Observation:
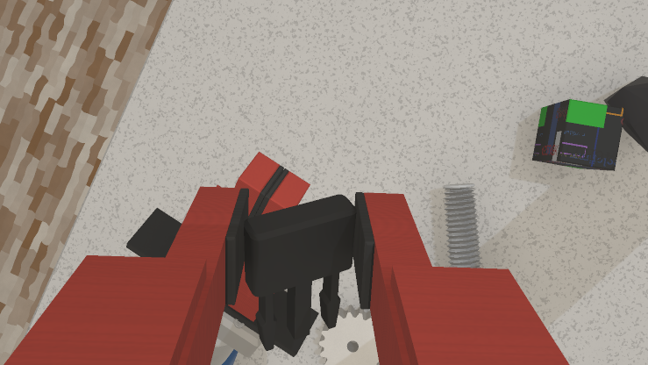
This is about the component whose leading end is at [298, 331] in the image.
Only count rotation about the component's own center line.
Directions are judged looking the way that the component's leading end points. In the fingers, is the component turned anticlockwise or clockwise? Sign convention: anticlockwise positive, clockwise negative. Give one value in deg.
+26
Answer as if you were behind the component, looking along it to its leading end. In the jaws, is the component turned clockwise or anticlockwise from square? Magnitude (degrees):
Anticlockwise, 26 degrees
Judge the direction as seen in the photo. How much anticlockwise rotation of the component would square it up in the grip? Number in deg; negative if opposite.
-26
